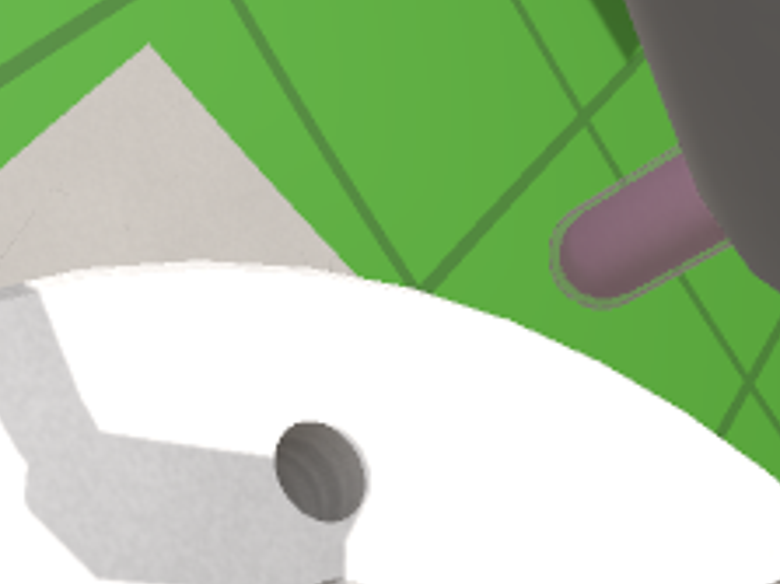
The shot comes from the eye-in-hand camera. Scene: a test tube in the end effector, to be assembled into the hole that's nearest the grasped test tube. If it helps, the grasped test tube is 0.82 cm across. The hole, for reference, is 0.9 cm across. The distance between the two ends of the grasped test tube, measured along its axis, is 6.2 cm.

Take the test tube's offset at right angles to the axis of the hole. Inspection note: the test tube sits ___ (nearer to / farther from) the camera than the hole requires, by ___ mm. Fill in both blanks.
Farther from, 10.4 mm

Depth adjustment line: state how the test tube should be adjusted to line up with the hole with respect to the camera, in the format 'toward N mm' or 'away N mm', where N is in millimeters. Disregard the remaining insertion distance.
toward 10.4 mm

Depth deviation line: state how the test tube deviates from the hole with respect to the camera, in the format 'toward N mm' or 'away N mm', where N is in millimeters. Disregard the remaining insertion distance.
away 10.4 mm

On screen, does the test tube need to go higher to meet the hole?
No

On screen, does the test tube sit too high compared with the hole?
Yes

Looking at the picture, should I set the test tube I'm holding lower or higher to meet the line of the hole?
lower

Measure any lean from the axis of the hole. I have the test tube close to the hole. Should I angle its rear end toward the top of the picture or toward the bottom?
Top

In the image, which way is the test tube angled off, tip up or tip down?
Tip up
